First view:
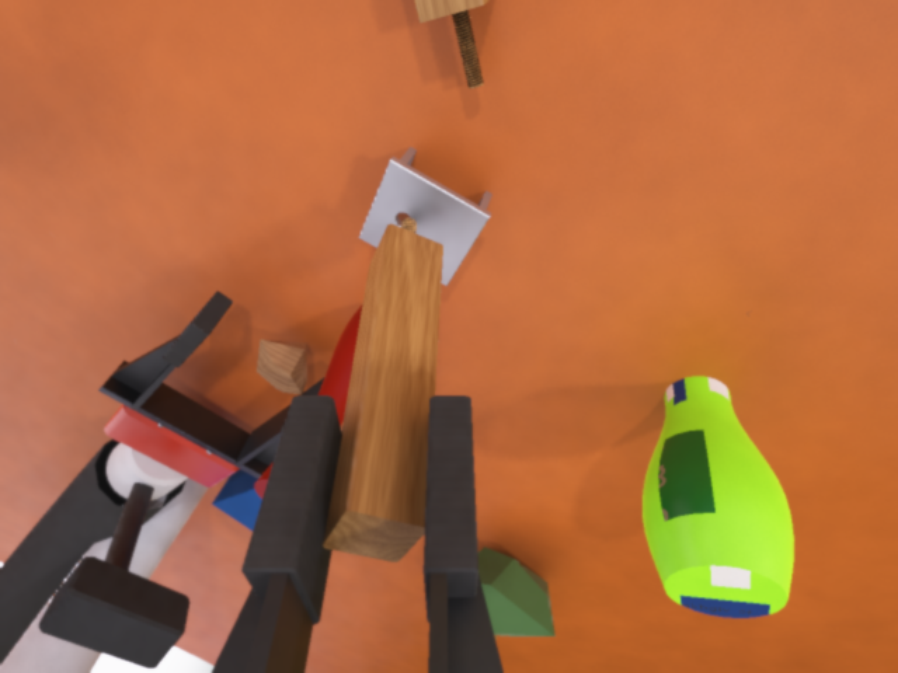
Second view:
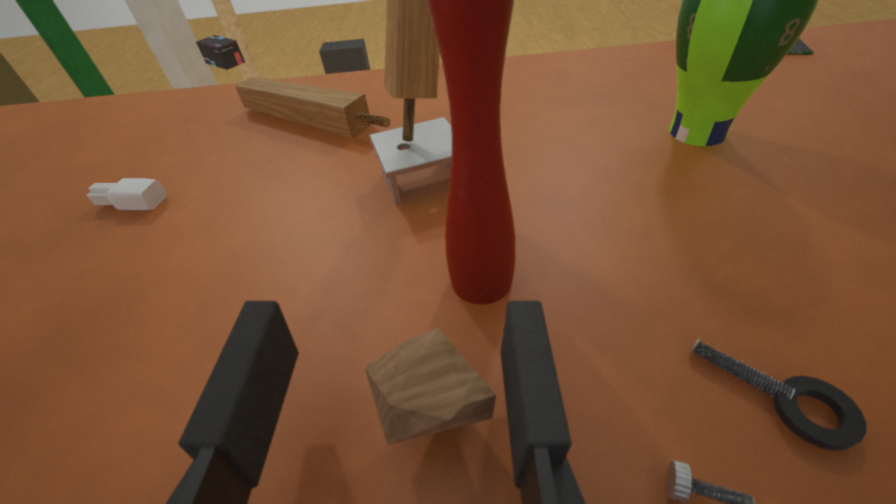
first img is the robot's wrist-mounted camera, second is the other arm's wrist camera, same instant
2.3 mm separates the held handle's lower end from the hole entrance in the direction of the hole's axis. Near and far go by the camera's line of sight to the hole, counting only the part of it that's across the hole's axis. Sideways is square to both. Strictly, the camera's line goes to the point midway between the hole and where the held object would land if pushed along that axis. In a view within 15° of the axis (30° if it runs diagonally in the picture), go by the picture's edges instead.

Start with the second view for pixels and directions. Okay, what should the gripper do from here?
Tilt the held handle's tail end 12° to the left and 8° nearer to the camera, pivoting on its tip. Shift the held handle 2.6 mm to the left and 1.9 mm nearer to the camera. Then slide it straight in.
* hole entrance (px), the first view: [403, 220]
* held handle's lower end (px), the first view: [409, 224]
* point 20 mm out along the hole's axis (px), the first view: [386, 246]
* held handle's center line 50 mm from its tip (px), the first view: [400, 303]
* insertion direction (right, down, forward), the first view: [0.25, -0.65, 0.72]
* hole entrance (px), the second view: [403, 146]
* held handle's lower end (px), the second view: [407, 139]
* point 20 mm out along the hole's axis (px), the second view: [397, 109]
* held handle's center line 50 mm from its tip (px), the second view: [412, 29]
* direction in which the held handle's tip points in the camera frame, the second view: [-0.10, 0.82, 0.57]
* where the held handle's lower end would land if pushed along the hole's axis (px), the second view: [408, 143]
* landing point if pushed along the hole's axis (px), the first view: [411, 221]

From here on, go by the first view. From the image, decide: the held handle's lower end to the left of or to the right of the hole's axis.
right

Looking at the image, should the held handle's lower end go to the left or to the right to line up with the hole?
left
